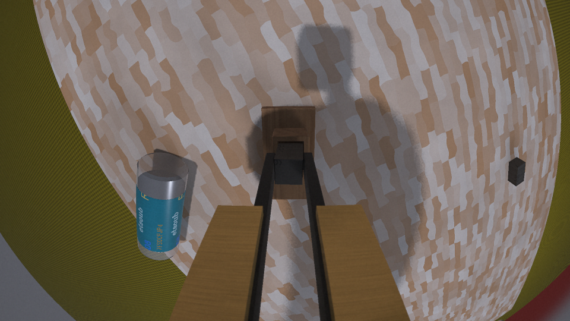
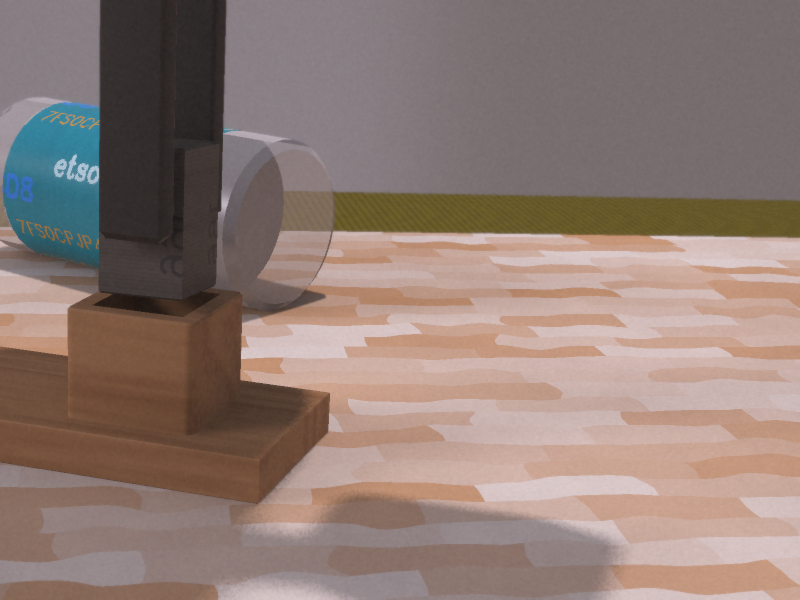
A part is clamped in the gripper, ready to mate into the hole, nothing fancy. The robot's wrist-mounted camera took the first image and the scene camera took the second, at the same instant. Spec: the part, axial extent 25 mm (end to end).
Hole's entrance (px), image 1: [290, 153]
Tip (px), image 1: [290, 154]
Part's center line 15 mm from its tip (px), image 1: [289, 164]
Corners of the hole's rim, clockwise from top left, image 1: [277, 141], [304, 141], [303, 165], [277, 165]
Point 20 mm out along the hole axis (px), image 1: [291, 166]
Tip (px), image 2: [158, 289]
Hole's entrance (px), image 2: [157, 299]
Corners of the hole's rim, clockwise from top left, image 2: [91, 305], [133, 283], [220, 294], [183, 317]
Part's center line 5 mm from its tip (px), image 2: [159, 260]
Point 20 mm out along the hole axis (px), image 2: [159, 181]
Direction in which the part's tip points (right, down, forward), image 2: [-0.05, 0.98, 0.20]
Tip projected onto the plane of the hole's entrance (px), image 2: [158, 299]
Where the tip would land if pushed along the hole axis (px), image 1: [290, 153]
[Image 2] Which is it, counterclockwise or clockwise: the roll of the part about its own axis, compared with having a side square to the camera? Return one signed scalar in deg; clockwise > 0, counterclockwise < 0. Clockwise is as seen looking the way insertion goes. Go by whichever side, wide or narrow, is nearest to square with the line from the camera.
24
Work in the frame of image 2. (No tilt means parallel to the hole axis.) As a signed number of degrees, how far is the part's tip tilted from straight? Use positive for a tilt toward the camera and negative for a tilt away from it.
+3°
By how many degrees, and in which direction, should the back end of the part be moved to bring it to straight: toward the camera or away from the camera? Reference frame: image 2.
3°, toward the camera
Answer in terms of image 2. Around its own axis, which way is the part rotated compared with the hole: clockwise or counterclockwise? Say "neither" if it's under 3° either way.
neither
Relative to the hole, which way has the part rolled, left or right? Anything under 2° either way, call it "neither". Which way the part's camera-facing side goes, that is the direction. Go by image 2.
neither
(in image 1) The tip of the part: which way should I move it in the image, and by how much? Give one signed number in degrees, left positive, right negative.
3°
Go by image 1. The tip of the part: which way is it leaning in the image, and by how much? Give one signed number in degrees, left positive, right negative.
-3°
